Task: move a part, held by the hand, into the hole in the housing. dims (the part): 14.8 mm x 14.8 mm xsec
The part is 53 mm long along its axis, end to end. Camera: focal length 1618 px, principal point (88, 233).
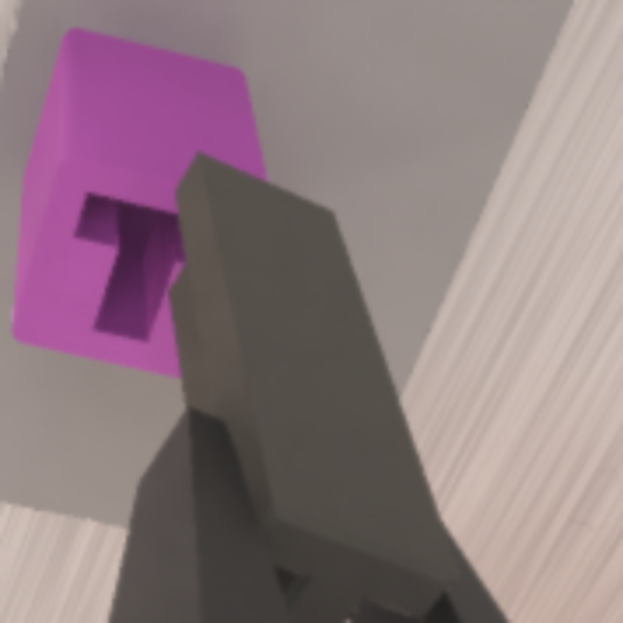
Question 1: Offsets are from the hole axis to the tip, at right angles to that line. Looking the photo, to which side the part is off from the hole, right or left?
Right
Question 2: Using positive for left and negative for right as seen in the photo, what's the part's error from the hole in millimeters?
-9 mm
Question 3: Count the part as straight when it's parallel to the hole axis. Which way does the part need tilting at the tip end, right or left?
Right
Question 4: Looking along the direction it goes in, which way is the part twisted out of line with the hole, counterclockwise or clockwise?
It's twisted 12° clockwise out of line.
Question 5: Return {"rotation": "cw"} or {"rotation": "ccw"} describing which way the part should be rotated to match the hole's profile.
{"rotation": "ccw"}
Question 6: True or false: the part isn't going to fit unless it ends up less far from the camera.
False
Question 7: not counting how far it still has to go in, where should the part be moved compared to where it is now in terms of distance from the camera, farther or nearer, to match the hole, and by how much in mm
farther, 6 mm
